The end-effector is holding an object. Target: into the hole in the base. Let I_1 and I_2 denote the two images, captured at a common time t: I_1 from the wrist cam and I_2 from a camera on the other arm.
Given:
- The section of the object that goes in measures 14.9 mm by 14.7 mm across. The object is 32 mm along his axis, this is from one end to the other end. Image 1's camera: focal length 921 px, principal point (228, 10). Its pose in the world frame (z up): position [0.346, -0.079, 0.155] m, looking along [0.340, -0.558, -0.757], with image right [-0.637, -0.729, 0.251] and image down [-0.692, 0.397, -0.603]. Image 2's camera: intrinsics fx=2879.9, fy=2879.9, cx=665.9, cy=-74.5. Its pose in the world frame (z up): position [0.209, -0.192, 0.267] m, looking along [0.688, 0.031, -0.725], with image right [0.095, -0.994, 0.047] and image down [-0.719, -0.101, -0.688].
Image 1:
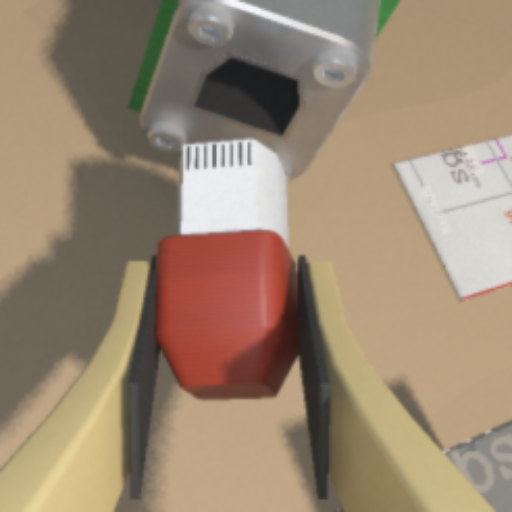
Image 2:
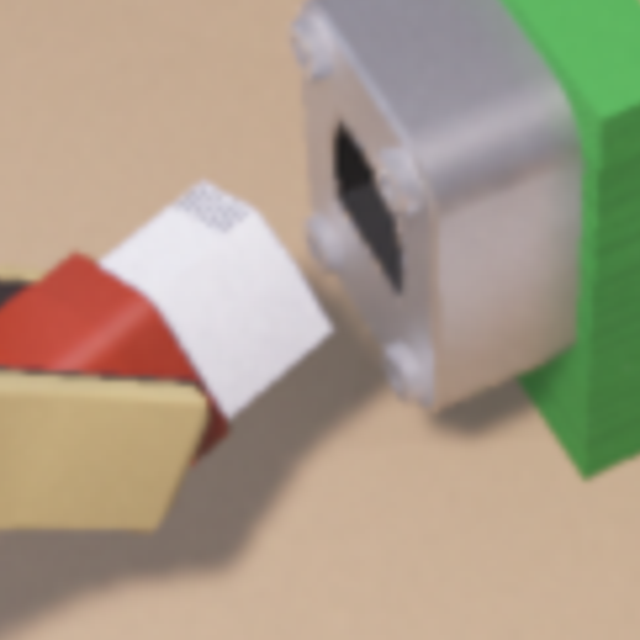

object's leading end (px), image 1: (229, 160)
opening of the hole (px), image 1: (250, 95)
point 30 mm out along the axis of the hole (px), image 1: (206, 272)
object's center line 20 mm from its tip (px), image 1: (229, 297)
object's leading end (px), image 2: (262, 251)
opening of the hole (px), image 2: (367, 202)
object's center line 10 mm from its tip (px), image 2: (183, 316)
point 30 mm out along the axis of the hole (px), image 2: (84, 321)
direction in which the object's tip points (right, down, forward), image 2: [0.70, -0.58, 0.42]
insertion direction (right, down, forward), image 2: [0.86, -0.34, 0.38]
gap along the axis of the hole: 11.3 mm
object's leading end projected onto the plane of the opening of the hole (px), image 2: (365, 208)
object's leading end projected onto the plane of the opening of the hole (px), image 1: (244, 100)
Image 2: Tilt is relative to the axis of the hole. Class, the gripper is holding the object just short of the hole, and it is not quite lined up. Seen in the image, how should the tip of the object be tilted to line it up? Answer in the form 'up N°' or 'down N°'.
down 16.1°
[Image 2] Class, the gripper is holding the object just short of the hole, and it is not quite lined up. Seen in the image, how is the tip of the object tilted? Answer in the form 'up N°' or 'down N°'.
up 16.1°
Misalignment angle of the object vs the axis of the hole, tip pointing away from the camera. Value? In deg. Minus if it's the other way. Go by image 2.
+2.5
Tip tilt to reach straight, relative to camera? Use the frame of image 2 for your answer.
2.5° toward the camera.
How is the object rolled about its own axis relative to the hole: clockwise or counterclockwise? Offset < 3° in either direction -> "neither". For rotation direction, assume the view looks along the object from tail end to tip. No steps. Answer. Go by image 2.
counterclockwise
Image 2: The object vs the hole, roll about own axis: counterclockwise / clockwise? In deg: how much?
25.5° counterclockwise
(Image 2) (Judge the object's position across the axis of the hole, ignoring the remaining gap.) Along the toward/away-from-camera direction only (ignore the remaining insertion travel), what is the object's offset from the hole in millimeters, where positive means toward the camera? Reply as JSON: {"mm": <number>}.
{"mm": -1.6}
